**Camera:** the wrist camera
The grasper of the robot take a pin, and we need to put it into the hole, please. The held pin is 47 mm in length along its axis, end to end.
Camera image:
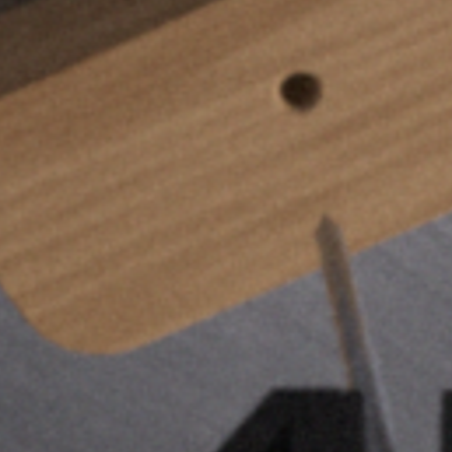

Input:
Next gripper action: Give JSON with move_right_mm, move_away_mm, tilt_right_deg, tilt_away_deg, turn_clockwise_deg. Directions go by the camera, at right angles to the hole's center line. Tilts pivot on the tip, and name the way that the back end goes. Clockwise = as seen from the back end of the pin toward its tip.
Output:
{"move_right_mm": 1.2, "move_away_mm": 1.2, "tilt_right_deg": 2, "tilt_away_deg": 5, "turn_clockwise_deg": 0}
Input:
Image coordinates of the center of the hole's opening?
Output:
(298, 92)
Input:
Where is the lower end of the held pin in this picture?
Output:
(324, 214)
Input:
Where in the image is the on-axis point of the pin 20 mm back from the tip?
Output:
(352, 335)
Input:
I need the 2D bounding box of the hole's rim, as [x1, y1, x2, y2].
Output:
[279, 74, 317, 109]
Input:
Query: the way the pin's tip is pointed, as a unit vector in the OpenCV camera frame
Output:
[-0.16, -0.55, 0.82]
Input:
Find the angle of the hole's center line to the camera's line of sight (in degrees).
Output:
28
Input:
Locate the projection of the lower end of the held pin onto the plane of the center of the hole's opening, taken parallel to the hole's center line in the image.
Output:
(284, 85)
